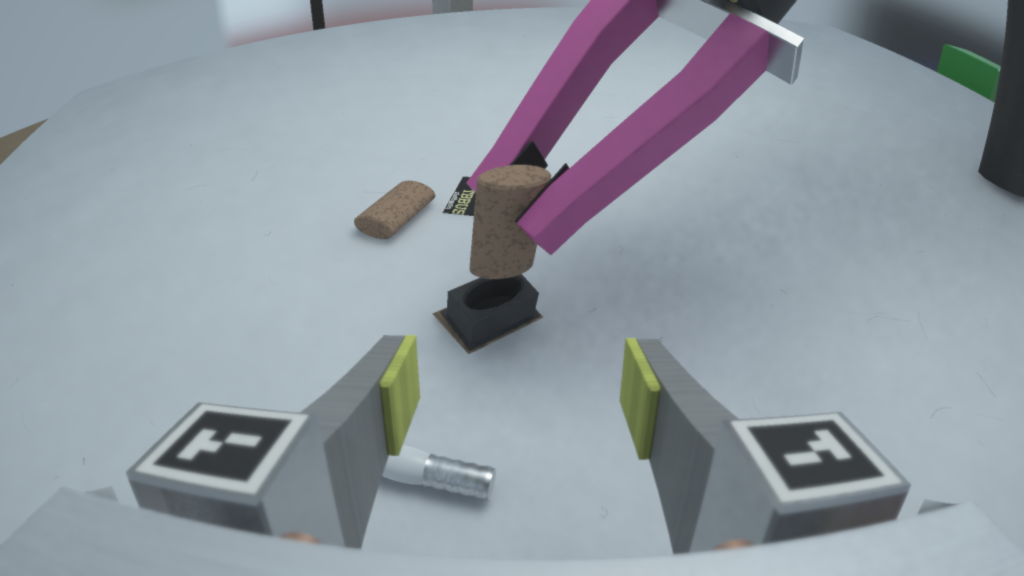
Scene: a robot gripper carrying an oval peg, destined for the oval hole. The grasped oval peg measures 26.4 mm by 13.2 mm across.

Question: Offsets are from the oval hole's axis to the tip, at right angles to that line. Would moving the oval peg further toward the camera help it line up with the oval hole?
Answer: Yes
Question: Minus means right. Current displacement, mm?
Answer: -2 mm
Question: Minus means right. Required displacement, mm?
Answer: 2 mm
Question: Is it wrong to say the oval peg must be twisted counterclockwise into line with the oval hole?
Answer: No
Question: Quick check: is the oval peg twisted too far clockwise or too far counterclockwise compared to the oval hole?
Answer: clockwise
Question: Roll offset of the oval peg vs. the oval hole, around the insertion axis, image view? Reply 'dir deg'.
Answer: cw 16.8
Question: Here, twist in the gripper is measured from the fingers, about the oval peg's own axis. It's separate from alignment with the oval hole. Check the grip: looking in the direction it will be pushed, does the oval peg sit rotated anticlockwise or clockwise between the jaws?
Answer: It sits rotated clockwise between the jaws.
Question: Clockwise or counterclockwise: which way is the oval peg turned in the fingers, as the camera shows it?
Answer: clockwise
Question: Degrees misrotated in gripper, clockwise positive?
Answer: +24.3°
